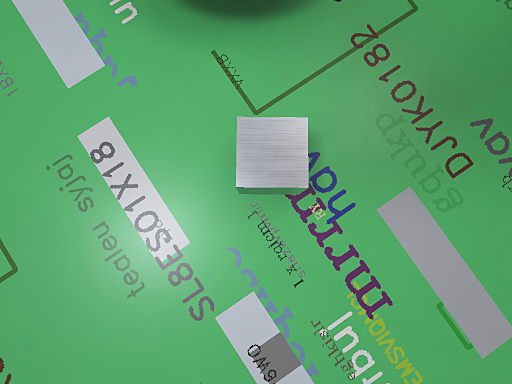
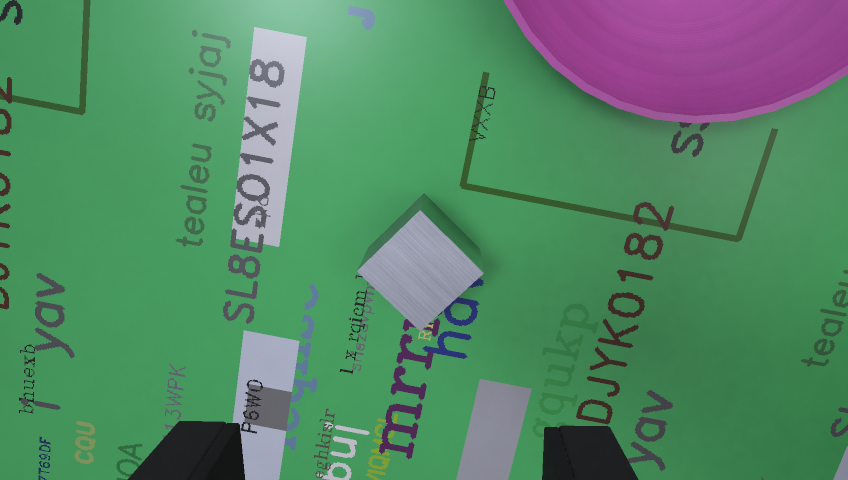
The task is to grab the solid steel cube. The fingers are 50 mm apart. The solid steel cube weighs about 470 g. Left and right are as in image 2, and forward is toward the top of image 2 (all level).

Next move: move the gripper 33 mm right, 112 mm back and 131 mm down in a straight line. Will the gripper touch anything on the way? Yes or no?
No
